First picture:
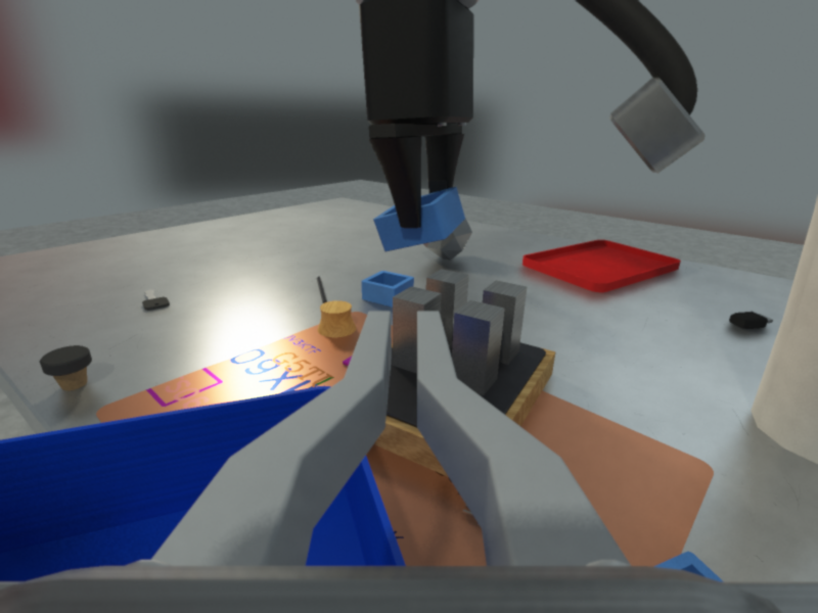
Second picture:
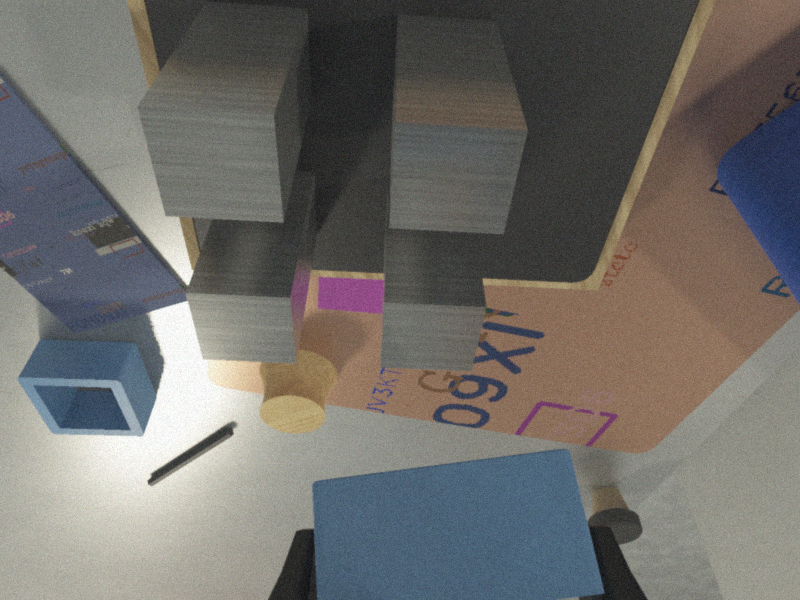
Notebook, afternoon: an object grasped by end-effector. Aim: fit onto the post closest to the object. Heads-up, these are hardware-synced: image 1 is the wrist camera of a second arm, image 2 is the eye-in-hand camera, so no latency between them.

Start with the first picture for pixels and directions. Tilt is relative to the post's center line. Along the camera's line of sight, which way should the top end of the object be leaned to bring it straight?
Toward the camera

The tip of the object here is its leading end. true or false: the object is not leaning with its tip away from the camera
true

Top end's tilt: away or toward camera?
away

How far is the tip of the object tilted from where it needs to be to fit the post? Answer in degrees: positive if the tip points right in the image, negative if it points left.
+19°

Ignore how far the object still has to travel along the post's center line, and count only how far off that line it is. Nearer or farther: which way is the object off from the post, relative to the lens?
Nearer

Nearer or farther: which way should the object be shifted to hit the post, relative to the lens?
Farther

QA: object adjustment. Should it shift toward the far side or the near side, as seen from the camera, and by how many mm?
Far side, 2 mm

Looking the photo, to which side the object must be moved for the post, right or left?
Left

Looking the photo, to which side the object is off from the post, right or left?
Right
